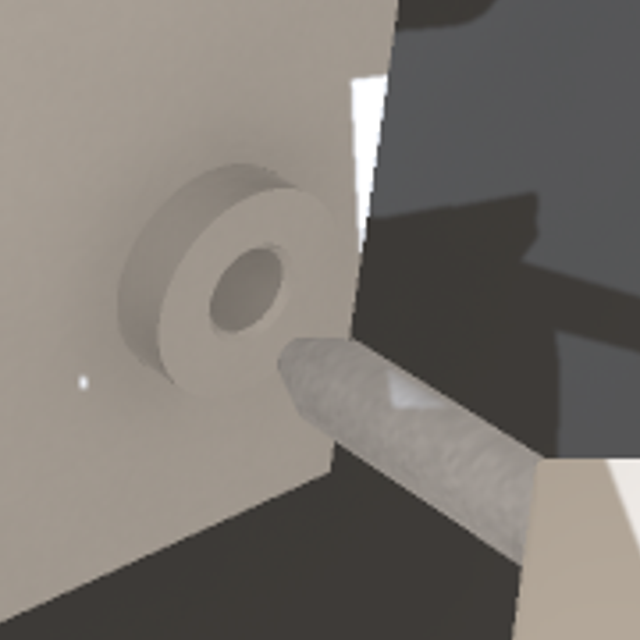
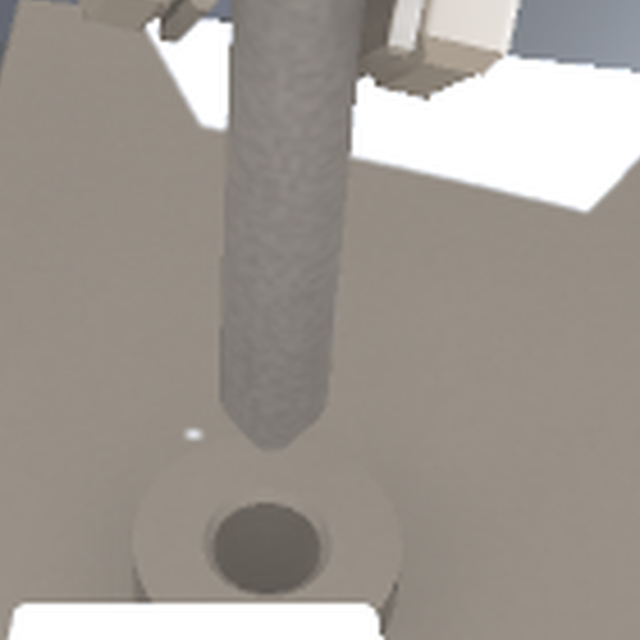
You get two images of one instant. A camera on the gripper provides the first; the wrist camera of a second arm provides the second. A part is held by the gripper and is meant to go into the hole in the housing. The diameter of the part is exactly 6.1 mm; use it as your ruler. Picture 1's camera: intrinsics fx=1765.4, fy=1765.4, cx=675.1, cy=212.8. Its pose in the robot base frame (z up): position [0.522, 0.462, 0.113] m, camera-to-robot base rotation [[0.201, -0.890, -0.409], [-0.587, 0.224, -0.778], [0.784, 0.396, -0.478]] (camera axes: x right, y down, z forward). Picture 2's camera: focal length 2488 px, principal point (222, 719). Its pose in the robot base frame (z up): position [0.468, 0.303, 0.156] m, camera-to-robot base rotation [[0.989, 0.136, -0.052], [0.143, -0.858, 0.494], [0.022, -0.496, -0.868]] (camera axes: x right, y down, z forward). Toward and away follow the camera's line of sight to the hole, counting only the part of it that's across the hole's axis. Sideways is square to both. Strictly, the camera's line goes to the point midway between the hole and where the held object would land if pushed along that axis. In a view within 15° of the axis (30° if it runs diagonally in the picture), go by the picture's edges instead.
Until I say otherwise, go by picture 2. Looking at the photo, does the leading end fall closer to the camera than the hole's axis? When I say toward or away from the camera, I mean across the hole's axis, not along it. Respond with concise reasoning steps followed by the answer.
Picture 2: leading end at (270, 431), hole at (267, 542)
Picture 1: leading end at (293, 356), hole at (252, 293)
Let g be the gap along the axis, d the offset away from picture 2's camera, and s the offset to the right in picture 2
s ≈ -0.2 mm
In picture 2 it looks 6.3 mm out along the axis: 0.56 g + 0.83 d = 6.3
In picture 1 it looks 4.5 mm out along the axis: 0.78 g - 0.46 d - 0.43 s = 4.5
Solving: g = 7.3 mm, d = 2.7 mm
=> No

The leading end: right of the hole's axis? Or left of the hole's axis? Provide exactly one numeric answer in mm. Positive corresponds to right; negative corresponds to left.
-0.2

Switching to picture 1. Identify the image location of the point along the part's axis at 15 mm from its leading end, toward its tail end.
(456, 462)

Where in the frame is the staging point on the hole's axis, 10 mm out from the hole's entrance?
(352, 356)

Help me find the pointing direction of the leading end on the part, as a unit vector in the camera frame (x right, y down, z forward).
[-0.78, -0.40, 0.48]

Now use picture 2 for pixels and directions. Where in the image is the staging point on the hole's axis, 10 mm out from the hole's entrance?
(274, 442)

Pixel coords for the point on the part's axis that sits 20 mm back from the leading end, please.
(285, 192)

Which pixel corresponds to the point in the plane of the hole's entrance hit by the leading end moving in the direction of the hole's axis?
(266, 504)

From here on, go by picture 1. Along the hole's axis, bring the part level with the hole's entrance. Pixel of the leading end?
(221, 310)
